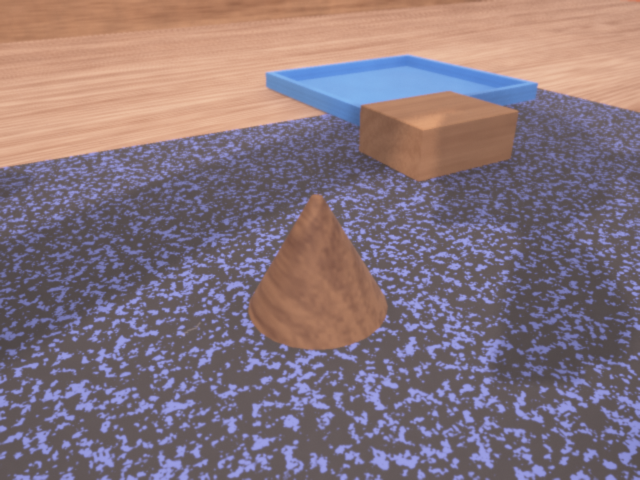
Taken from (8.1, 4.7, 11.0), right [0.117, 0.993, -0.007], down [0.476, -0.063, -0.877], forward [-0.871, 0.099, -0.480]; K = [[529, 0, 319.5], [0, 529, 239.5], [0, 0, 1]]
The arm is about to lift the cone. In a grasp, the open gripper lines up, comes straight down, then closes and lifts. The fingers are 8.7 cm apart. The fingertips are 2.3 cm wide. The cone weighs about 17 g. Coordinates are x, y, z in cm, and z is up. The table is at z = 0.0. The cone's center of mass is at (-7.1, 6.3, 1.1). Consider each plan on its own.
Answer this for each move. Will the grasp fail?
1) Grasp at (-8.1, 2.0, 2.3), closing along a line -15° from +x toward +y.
Yes
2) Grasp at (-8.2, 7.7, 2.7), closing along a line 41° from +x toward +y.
Yes
